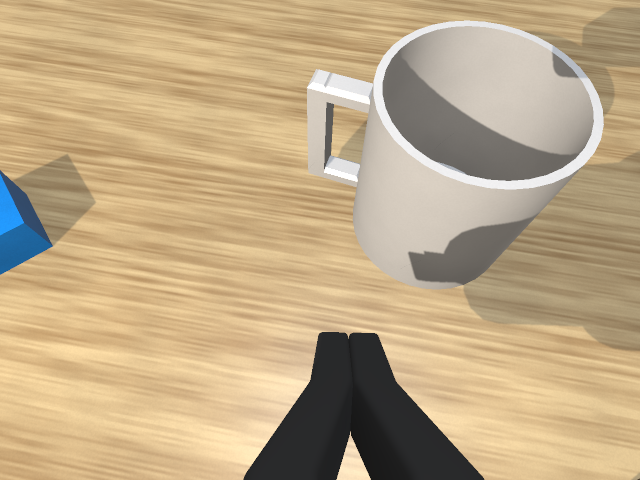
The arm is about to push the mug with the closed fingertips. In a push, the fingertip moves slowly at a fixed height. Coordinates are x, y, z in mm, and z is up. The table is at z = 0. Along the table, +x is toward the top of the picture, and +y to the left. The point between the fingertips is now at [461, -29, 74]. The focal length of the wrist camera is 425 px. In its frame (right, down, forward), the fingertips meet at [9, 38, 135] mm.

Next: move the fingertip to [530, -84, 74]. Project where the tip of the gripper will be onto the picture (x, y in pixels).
[481, 182]

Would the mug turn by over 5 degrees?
Yes.

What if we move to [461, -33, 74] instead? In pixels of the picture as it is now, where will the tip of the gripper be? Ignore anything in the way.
[359, 360]

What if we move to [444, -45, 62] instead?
[395, 420]

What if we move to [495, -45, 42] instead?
[378, 295]

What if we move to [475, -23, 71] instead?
[329, 319]

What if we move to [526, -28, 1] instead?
[332, 265]

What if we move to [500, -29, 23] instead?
[337, 297]

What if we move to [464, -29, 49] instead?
[342, 365]
